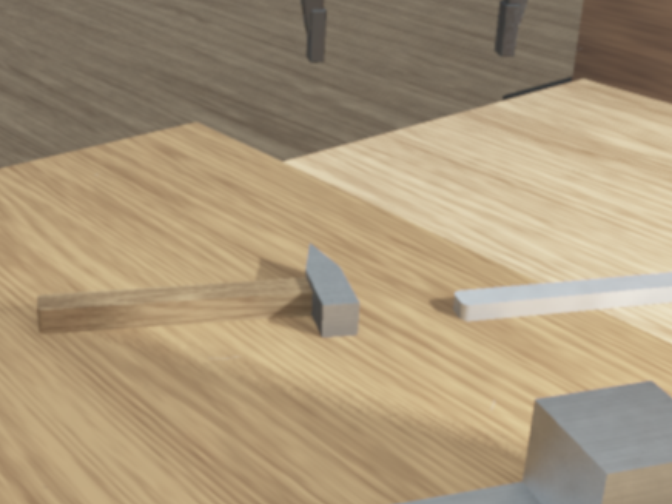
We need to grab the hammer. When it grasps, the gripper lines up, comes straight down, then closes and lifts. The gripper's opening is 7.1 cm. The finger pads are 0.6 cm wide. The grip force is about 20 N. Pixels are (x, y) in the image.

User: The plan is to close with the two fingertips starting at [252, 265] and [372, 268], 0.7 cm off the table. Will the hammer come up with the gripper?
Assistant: Yes.
